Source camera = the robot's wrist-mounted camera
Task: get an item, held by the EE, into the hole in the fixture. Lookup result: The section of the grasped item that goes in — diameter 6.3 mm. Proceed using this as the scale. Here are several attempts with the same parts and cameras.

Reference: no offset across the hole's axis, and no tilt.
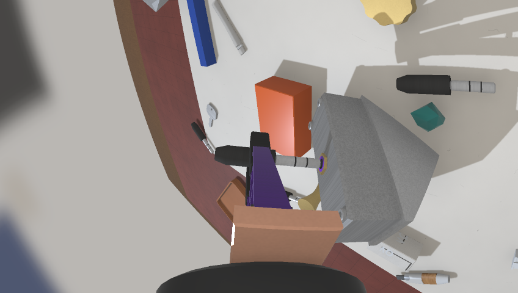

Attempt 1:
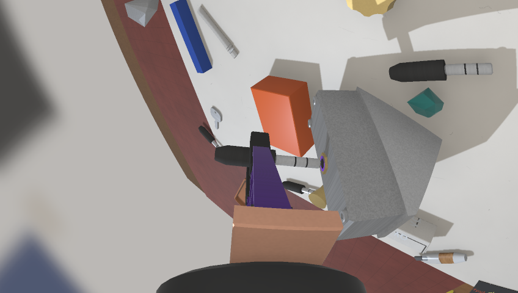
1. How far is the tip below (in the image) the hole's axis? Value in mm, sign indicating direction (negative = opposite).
0.1
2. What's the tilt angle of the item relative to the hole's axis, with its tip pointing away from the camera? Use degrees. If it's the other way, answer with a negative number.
4
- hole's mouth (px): (322, 163)

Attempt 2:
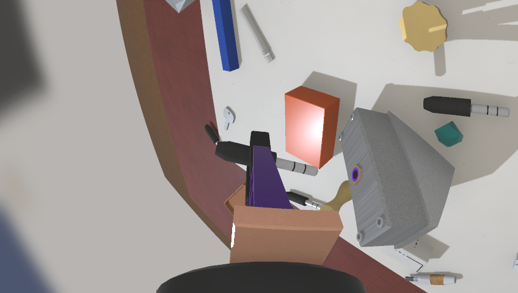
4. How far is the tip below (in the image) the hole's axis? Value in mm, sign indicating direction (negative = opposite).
0.9
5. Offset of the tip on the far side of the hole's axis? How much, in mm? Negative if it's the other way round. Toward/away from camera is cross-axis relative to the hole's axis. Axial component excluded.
-1.1
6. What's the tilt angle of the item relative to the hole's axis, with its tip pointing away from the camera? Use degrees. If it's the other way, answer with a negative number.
4
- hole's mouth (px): (355, 174)
